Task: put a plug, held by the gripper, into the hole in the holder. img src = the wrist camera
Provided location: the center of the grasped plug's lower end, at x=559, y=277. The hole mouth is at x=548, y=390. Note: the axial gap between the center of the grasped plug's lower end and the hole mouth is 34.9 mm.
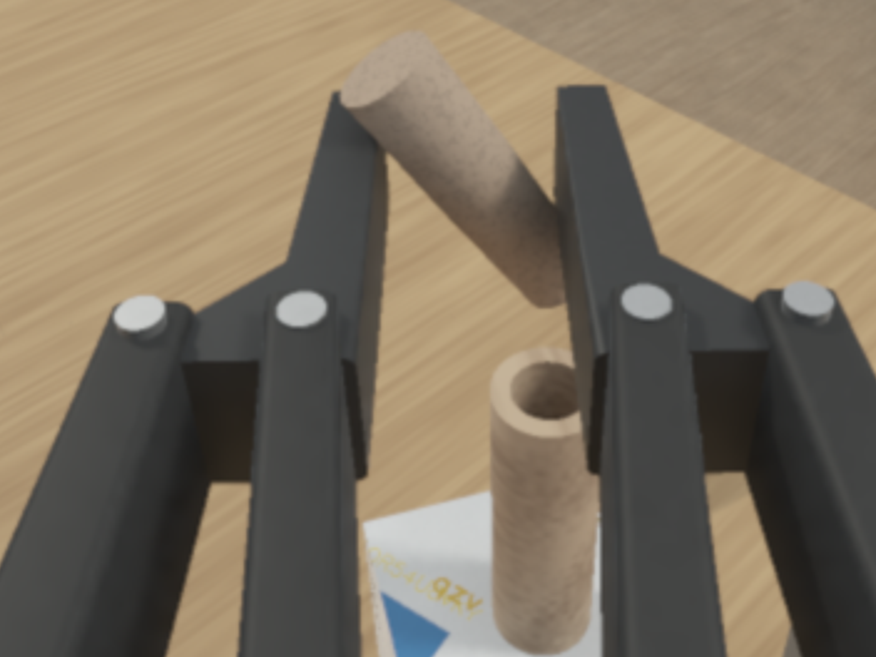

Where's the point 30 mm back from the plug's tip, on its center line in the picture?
x=431, y=125

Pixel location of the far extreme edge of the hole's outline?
x=550, y=361

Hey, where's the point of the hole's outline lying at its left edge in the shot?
x=509, y=388

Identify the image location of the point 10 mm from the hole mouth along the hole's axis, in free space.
x=550, y=346

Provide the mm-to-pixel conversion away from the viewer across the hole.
4.7

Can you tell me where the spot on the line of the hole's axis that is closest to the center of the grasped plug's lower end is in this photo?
x=554, y=222

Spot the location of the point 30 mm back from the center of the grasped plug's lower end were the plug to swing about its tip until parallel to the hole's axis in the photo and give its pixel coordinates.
x=567, y=89

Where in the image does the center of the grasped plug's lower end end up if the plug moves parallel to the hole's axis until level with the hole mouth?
x=553, y=447

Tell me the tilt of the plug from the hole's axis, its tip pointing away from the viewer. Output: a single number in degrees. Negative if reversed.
4

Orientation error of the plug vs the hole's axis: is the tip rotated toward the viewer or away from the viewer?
Away

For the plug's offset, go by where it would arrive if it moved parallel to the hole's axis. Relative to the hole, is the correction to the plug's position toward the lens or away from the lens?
Away from the lens

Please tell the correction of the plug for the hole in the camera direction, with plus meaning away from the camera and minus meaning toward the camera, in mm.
+11.6 mm
